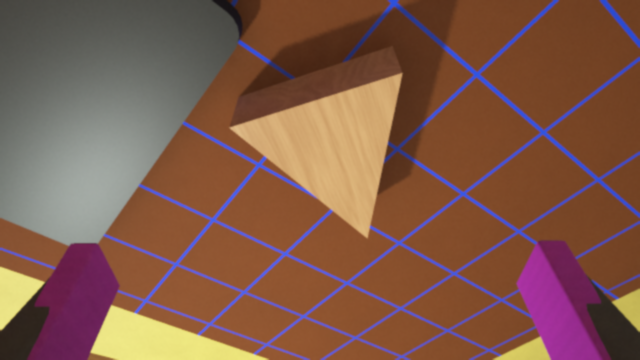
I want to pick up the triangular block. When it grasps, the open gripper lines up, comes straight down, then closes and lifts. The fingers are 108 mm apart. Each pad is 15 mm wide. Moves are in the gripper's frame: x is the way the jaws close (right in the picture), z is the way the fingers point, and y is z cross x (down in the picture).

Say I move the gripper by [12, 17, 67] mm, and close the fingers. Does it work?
No

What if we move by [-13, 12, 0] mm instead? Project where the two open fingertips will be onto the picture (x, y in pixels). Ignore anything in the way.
[76, 292] and [464, 290]

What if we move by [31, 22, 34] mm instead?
[254, 228] and [556, 226]
